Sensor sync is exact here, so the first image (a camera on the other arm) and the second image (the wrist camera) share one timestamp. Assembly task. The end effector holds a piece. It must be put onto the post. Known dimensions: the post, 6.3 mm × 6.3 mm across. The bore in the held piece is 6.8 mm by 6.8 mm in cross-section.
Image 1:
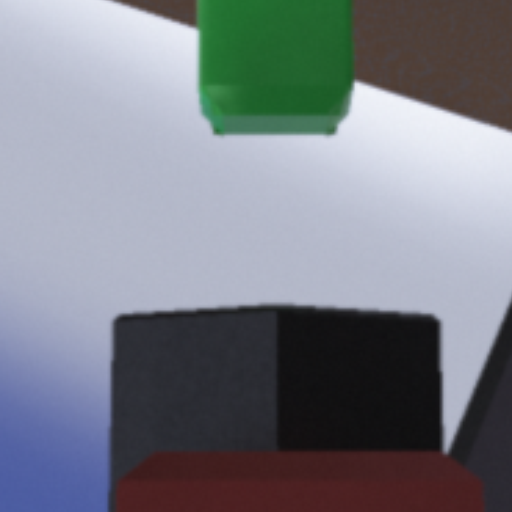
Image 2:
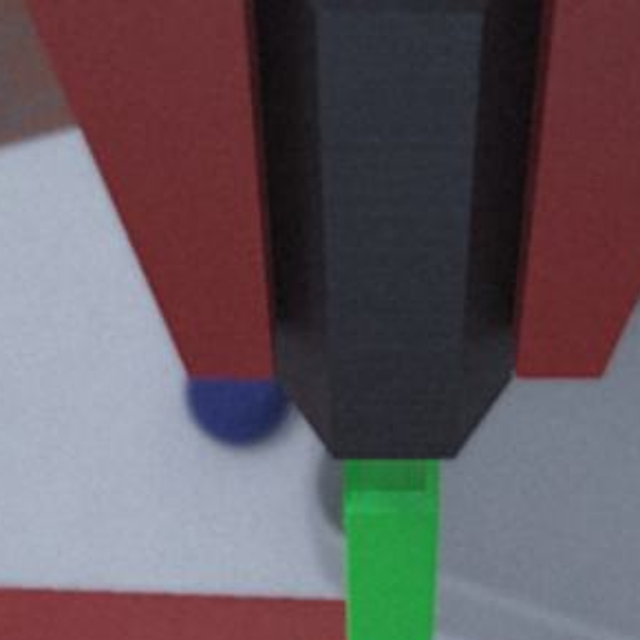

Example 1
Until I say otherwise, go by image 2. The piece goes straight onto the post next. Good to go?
Yes. It's lined up and straight, so guide it straight on.
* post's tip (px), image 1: x=275, y=125
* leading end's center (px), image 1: x=275, y=323
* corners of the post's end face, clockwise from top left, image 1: x=211, y=112, x=340, y=112, x=336, y=137, x=214, y=137
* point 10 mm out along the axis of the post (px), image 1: x=276, y=369
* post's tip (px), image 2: x=392, y=465
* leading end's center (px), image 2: x=393, y=382
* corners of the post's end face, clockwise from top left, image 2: x=353, y=434, x=431, y=434, x=432, y=496, x=352, y=496
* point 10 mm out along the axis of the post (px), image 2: x=393, y=362
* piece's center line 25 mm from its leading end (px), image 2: x=397, y=44
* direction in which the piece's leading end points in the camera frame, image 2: [0.00, 0.53, 0.85]
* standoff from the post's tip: 8.2 mm
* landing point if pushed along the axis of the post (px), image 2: x=392, y=465
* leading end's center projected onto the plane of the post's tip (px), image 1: x=275, y=125
